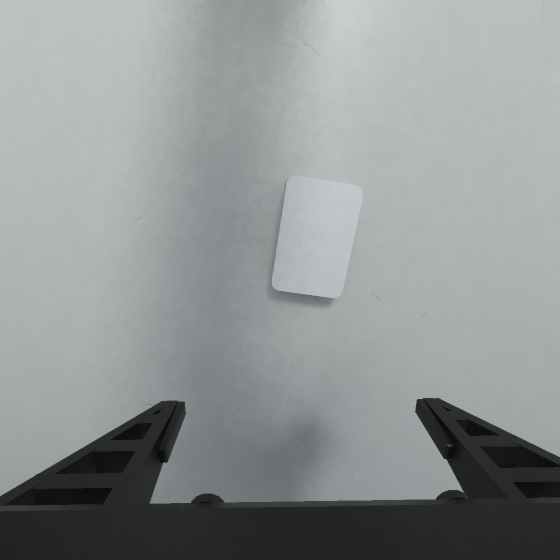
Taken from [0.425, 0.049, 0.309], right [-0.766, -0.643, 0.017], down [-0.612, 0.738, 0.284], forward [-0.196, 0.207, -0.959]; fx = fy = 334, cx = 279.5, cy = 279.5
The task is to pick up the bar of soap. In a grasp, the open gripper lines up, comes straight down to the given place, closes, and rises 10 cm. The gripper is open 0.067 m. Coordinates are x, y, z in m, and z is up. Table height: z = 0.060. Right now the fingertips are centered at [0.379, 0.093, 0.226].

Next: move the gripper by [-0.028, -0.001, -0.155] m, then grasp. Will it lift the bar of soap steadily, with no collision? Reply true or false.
false
